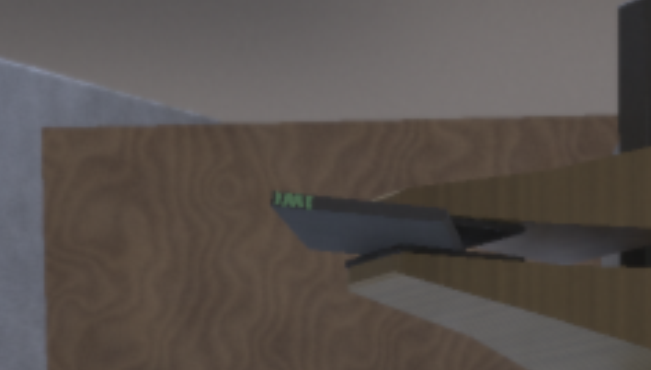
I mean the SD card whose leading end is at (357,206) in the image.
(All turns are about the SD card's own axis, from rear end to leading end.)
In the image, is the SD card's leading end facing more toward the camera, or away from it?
Toward

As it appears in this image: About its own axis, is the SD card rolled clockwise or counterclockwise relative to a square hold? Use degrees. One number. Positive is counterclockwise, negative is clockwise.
-6

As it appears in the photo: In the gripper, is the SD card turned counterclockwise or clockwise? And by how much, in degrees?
Clockwise, 6 degrees
